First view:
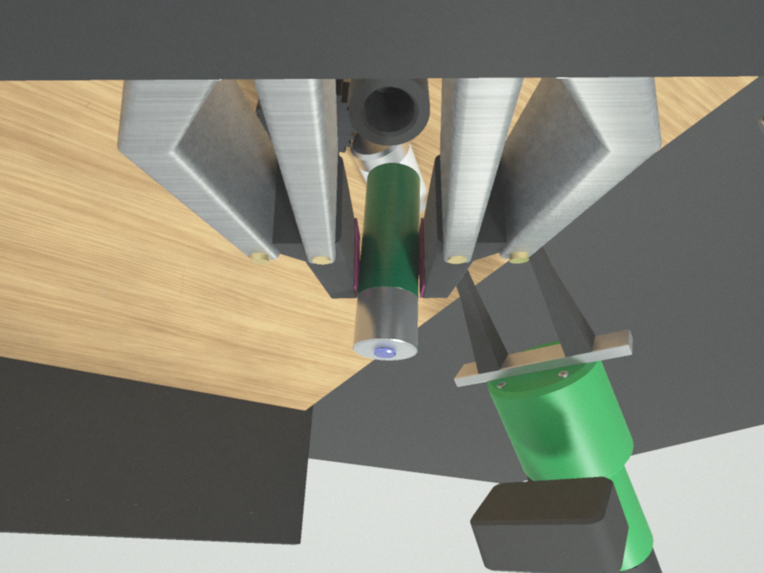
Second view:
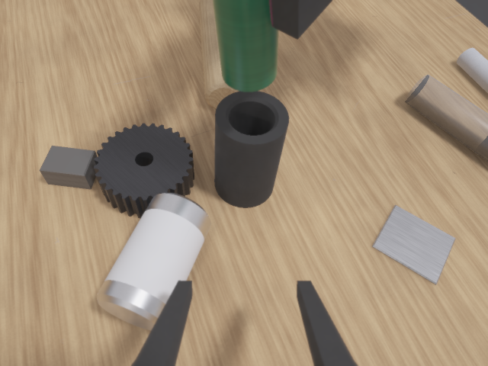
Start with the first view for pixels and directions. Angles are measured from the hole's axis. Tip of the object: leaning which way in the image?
Right

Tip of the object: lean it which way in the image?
Left

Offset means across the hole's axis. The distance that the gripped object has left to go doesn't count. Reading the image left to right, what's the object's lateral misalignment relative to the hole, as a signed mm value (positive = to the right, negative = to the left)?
+1.5 mm

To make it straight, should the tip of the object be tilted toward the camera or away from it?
The tip should be tilted 7.0° away from the camera.

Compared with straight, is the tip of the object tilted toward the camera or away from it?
The tip is tilted 7.0° toward the camera.

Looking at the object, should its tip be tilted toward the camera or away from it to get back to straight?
away

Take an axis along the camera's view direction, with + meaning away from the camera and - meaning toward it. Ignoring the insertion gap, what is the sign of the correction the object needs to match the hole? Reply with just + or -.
-

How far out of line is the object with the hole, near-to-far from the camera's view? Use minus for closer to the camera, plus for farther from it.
+8.4 mm

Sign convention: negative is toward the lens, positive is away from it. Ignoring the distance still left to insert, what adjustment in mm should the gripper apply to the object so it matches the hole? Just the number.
-8.4
